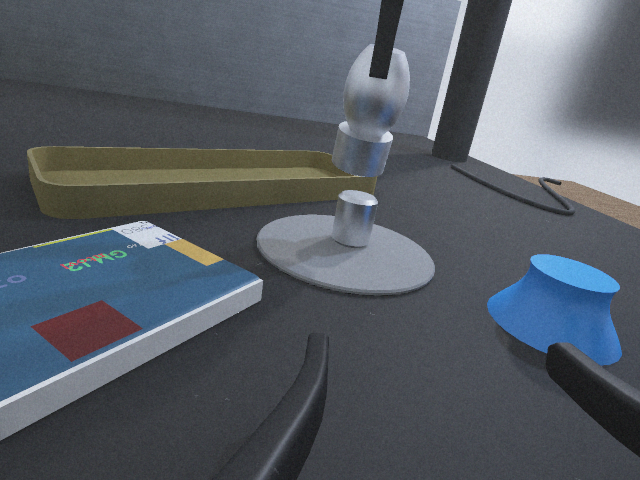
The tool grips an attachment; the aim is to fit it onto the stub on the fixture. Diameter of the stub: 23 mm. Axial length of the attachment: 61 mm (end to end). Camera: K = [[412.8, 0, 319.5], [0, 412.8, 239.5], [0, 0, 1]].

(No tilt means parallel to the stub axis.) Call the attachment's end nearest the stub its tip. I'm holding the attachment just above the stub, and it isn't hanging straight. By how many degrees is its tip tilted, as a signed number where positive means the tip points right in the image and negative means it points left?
-3°

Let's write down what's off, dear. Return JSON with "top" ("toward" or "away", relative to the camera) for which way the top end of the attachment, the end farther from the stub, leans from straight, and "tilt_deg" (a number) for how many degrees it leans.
{"top": "toward", "tilt_deg": 11}

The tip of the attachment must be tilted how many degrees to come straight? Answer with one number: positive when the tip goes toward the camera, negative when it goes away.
+11°

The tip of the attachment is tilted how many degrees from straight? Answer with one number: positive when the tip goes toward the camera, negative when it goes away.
-11°

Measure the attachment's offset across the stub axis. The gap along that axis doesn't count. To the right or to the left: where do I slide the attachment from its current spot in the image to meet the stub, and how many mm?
To the right, 4 mm

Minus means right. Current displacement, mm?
4 mm
